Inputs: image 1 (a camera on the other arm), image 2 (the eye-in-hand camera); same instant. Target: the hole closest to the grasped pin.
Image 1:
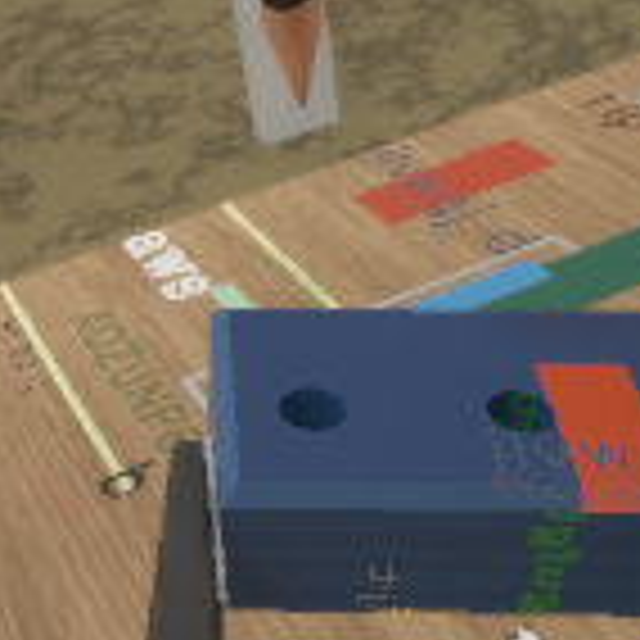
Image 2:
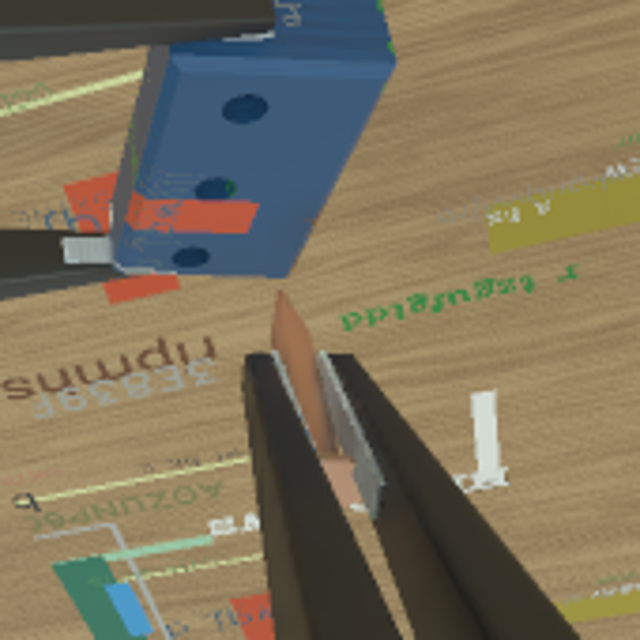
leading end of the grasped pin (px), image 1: (302, 105)
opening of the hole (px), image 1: (312, 409)
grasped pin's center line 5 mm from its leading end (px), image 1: (296, 58)
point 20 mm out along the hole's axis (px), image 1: (324, 250)
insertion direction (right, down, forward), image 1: [0.00, 0.88, 0.48]
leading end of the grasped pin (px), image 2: (280, 290)
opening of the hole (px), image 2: (245, 109)
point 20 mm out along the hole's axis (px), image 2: (260, 209)
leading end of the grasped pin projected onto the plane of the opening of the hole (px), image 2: (248, 96)
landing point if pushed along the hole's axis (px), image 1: (283, 409)
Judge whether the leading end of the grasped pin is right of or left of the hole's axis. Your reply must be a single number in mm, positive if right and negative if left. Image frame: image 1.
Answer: -3
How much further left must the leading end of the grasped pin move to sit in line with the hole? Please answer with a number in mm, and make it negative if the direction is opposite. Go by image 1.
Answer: -3
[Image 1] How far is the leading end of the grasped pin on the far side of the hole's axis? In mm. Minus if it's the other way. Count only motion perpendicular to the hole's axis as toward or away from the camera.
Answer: -1
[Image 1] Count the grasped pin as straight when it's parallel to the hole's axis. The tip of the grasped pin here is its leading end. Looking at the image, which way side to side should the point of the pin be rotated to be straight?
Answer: Left
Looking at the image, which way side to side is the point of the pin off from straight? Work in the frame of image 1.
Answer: Right
